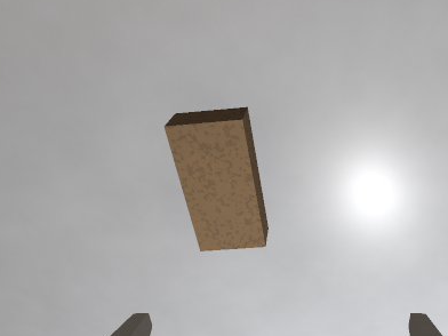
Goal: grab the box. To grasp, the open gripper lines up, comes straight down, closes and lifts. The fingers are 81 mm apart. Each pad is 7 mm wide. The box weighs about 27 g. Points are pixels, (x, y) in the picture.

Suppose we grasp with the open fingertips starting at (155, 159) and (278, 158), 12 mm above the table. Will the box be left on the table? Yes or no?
No
